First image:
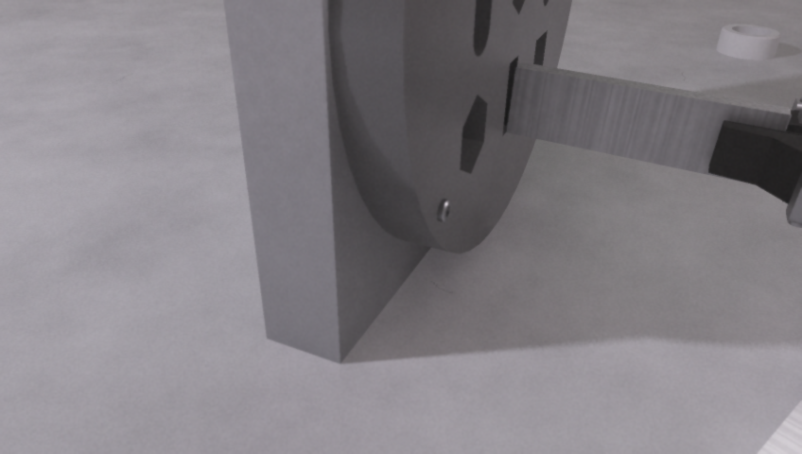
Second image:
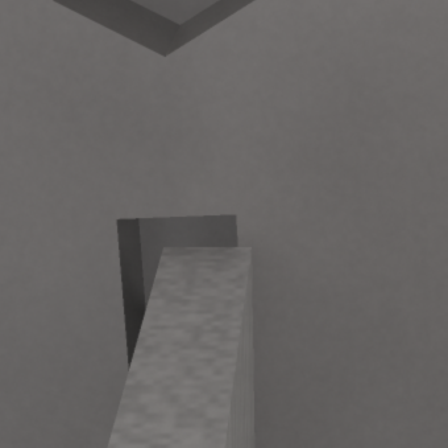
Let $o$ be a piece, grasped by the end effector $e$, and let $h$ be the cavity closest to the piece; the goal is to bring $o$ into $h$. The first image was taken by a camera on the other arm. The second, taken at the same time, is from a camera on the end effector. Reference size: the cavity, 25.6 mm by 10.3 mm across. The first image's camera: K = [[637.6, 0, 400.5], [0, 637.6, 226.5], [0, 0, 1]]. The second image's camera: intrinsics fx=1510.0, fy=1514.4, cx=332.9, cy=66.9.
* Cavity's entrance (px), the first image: (510, 96)
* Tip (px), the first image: (513, 97)
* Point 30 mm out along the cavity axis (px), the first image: (600, 110)
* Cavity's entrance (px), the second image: (186, 354)
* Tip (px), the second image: (210, 366)
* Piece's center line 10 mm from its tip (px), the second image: (201, 422)
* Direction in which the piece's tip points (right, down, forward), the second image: [0.00, -0.27, 0.96]
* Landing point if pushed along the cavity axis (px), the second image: (211, 363)
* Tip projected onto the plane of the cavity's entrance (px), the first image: (511, 97)
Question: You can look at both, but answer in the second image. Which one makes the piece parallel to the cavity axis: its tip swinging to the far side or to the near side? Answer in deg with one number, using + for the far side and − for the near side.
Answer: +2
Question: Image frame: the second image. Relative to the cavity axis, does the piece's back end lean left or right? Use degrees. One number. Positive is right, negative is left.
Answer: +1
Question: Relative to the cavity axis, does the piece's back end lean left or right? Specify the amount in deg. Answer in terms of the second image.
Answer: Right, 1°
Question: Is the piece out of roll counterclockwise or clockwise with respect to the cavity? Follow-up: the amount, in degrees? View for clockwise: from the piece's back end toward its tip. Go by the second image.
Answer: Clockwise, 2°
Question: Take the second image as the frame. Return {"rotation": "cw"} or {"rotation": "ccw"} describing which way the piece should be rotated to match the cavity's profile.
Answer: {"rotation": "ccw"}
